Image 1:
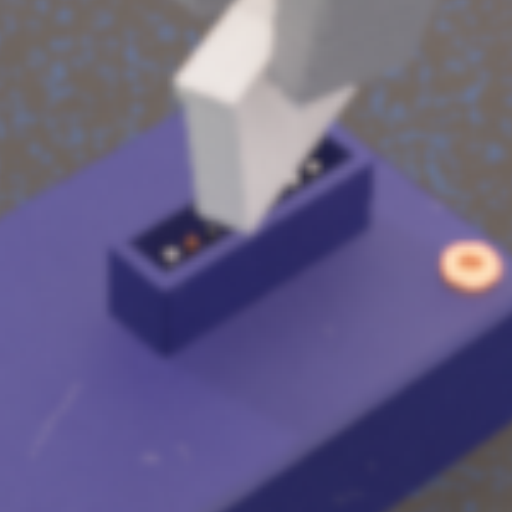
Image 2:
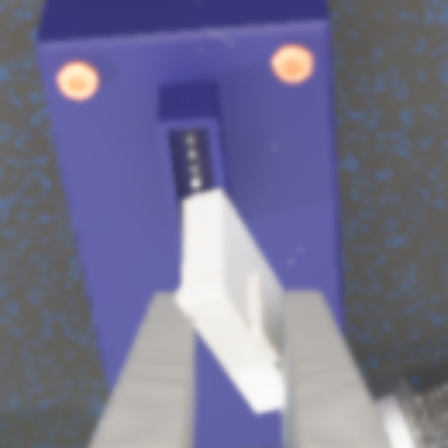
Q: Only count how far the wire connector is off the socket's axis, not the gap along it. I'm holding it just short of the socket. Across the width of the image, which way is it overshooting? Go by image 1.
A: To the right.
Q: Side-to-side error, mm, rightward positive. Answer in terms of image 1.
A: 4 mm
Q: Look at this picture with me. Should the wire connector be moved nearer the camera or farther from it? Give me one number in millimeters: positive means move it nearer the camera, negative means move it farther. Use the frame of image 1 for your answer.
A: -4 mm
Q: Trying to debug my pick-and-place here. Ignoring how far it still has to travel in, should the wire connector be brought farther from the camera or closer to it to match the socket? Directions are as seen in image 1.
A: Farther
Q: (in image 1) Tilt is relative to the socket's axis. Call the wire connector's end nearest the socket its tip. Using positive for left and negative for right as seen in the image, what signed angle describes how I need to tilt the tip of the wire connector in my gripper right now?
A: 5°
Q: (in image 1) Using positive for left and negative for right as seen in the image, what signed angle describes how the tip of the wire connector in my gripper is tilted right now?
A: -5°
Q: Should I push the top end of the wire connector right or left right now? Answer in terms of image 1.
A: Right
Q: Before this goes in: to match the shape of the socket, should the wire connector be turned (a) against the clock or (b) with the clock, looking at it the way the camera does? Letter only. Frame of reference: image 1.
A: b
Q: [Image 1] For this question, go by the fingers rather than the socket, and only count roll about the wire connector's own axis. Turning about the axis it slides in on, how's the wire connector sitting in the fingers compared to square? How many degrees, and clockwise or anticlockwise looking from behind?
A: 23 degrees anticlockwise
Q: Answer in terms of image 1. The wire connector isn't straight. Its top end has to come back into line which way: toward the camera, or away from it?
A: away
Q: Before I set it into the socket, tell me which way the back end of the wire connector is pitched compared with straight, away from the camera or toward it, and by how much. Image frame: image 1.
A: Toward the camera by 5°
